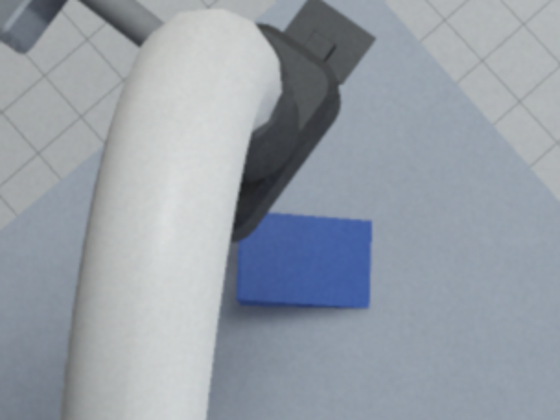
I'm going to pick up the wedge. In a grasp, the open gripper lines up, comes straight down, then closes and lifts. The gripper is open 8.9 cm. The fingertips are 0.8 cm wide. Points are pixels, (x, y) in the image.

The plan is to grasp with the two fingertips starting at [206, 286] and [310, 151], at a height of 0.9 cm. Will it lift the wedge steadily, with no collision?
No
